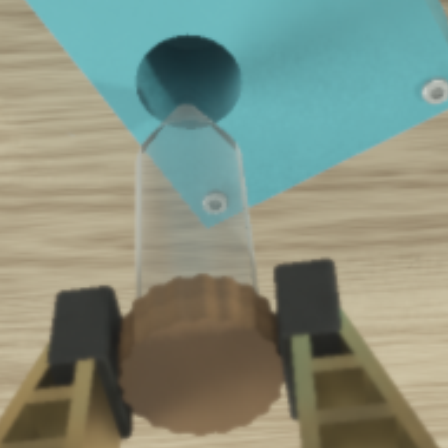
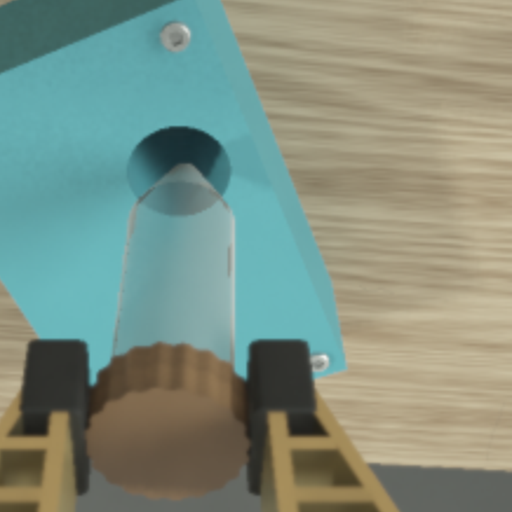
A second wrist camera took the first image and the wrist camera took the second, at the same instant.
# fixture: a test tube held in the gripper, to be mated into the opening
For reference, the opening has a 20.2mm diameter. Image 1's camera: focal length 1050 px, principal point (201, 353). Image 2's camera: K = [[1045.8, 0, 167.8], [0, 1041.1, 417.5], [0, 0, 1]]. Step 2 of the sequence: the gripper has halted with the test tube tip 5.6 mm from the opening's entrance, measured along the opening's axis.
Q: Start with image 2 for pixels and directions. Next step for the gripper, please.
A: Tilt the test tube's back end 3° right, pivoting on its leading end. Shift the test tube 1.1 mm left and 3.2 mm away from the camera. Then push it straight in.
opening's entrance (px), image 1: (188, 83)
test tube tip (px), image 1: (186, 115)
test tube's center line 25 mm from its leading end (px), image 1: (191, 193)
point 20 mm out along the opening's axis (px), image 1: (188, 144)
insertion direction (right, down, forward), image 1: [0.00, -0.71, 0.70]
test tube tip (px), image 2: (184, 174)
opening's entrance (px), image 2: (178, 172)
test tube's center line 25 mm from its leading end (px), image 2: (179, 255)
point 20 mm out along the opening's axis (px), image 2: (179, 233)
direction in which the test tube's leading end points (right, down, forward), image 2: [0.05, -0.72, 0.69]
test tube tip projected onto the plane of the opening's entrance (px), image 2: (184, 158)
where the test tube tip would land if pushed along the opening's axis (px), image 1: (186, 99)
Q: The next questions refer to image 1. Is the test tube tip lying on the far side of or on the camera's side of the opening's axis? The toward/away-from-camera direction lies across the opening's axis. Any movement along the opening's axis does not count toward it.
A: far side
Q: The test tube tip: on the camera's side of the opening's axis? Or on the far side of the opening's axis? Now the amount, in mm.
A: 3.4 mm to the far side
